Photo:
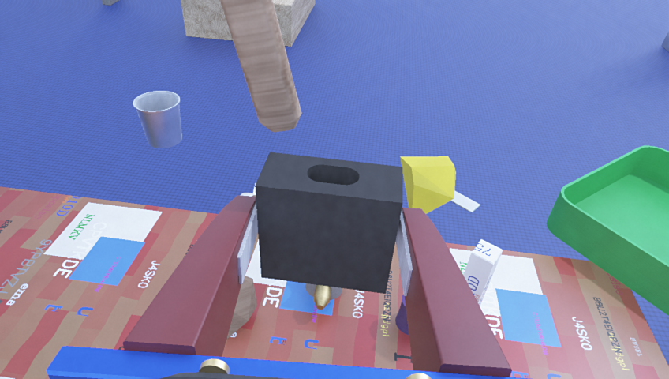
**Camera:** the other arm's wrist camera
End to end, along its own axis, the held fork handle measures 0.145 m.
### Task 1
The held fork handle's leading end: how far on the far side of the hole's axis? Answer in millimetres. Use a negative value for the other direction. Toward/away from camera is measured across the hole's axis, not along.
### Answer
20.7
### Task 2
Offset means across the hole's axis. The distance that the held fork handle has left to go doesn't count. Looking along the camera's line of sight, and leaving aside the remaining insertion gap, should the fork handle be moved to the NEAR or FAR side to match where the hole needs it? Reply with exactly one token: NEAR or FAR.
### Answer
NEAR
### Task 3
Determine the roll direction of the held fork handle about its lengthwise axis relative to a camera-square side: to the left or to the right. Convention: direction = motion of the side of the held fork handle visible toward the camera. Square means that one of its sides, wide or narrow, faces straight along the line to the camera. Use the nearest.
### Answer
Left
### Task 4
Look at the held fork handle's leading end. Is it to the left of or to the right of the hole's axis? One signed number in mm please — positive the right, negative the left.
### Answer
-15.4
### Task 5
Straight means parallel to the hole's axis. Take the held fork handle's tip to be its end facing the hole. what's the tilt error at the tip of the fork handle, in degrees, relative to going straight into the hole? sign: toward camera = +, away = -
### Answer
+2°
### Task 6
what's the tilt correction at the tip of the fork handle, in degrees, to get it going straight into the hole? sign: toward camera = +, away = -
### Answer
-2°
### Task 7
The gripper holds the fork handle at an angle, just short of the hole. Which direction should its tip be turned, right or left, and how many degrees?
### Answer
Left, 14 degrees
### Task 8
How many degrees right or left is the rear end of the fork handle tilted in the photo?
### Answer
14° left.
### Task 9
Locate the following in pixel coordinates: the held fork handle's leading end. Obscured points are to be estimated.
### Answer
(283, 127)
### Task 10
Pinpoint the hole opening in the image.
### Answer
(333, 174)
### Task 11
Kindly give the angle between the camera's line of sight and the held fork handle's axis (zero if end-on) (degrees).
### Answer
64
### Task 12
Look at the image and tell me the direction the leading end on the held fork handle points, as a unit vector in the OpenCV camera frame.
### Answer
[0.19, 0.80, 0.58]
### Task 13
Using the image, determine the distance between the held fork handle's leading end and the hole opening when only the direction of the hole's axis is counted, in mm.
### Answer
3.1
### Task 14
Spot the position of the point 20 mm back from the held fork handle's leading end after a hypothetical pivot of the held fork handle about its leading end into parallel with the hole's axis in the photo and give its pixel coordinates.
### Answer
(282, 68)
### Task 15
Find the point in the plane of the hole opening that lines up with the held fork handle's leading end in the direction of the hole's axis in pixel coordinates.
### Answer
(283, 136)
